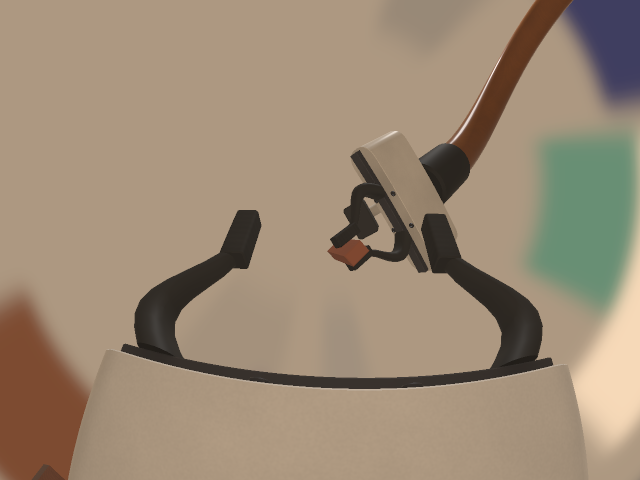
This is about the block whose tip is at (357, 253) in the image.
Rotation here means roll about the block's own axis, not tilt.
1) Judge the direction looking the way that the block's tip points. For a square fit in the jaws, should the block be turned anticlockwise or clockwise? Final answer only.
Anticlockwise

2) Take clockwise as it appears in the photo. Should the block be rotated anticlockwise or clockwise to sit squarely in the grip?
Clockwise
